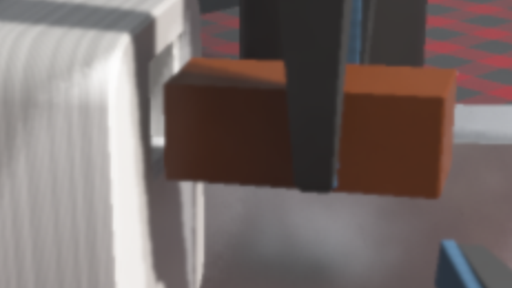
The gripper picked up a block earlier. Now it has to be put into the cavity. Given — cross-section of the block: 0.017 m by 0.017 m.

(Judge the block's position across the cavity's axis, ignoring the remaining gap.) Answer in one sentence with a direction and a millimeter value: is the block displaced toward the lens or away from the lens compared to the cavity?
It is displaced 7.2 mm toward the lens.
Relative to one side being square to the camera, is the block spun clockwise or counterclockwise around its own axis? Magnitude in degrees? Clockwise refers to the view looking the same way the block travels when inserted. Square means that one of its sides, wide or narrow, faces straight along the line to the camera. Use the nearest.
counterclockwise, 17.4 degrees
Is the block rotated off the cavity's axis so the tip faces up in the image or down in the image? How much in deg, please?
0.0 degrees
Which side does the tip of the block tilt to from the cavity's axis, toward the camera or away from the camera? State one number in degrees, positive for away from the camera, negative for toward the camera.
0.0
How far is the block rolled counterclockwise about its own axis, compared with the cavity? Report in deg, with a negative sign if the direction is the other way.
-0.9
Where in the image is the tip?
x=176, y=117
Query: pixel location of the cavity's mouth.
x=168, y=105
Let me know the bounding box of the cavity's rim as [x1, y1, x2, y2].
[152, 40, 183, 172]
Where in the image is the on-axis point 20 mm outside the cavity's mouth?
x=279, y=111
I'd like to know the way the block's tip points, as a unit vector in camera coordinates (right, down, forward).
[-0.94, -0.10, 0.32]
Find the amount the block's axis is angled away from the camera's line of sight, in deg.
74.5 degrees
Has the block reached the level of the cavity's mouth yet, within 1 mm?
no
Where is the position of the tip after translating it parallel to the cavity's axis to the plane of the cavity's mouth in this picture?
x=156, y=116
